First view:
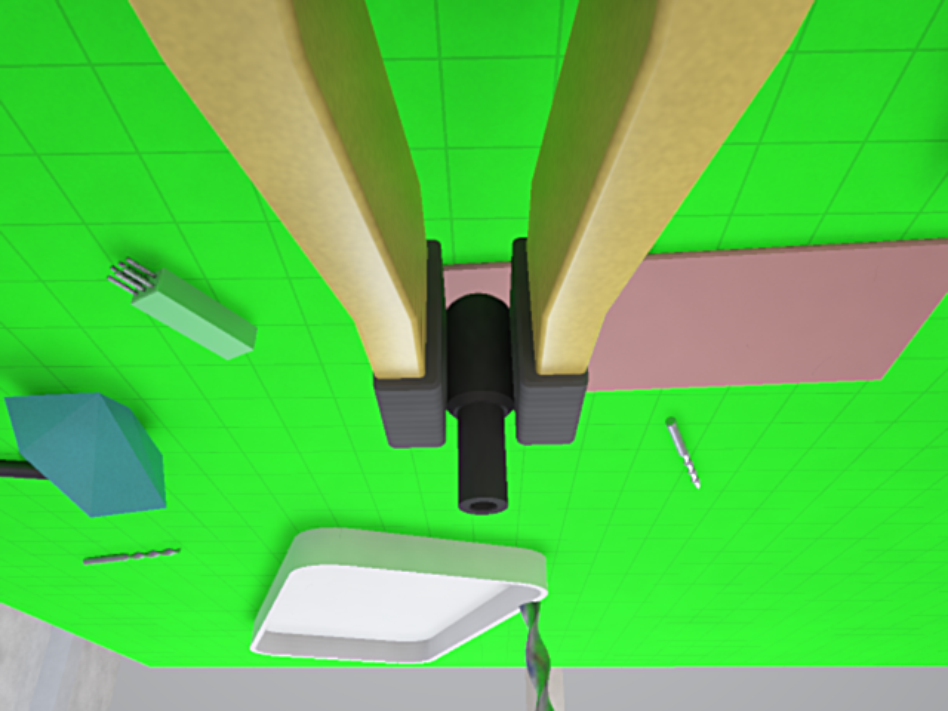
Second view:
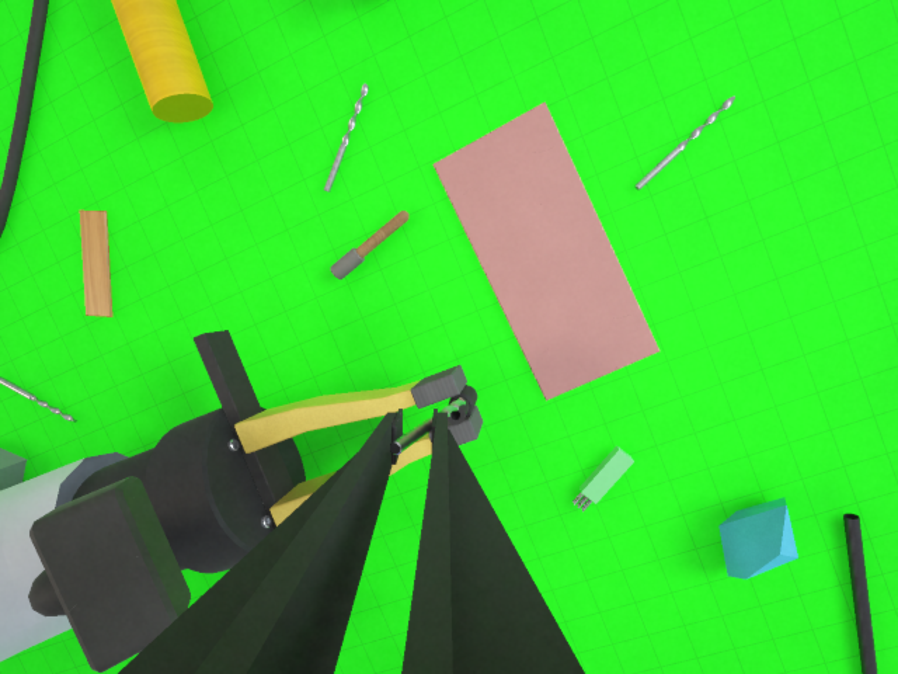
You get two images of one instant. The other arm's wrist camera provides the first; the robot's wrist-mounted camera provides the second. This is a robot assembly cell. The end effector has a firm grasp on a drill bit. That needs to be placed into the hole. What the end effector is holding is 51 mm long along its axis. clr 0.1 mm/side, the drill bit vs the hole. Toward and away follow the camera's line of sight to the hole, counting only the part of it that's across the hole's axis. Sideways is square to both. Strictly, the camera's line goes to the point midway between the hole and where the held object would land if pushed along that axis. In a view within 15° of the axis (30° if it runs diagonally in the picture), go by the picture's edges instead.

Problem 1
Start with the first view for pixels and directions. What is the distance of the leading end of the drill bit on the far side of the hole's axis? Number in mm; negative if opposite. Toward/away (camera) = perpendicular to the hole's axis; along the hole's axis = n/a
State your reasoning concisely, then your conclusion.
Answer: The first view: leading end at [530, 604], hole at [483, 506]
The second view: leading end at [462, 401], hole at [455, 415]
Let g be the gap along the axis, d the offset away from the first view's camera, and s the offset to the right in the first view
s ≈ 5.5 mm
In the first view it looks 12.6 mm out along the axis: 0.94 g + 0.34 d - 0.01 s = 12.6
In the second view it looks -5.1 mm out along the axis: 0.29 g - 0.75 d - 0.59 s = -5.1
Solving: g = 11.0 mm, d = 6.7 mm
Final answer: 6.7

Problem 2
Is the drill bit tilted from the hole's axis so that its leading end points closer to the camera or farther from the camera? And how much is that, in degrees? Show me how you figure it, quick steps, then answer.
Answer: If it were straight, the drill bit would be seen about 77° from end-on
It's seen about 68° from end-on
Its back end leans 77 - 68 = 9° closer to the camera, so its leading end points farther from the camera
Final answer: Farther, 9 degrees

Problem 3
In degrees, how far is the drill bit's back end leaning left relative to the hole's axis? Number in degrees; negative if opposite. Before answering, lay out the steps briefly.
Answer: Leading end at [530, 604]
10 mm back along its center line: [541, 684]
If it were straight, that would be at [534, 687]
The difference has a component of 6.3 px right
At about 8.2 px/mm, that's 6.3 / 8.2 = 0.8 mm
Its back end leans asin(0.8 / 10) = 5° that way, so its leading end points left
Final answer: -5
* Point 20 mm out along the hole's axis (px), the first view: [487, 671]
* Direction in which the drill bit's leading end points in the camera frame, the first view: [-0.09, -0.75, 0.66]
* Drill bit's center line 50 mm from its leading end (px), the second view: [396, 447]
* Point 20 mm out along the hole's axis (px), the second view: [446, 432]
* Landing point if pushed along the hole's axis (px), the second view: [466, 394]
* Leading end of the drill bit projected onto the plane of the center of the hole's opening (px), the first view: [525, 522]
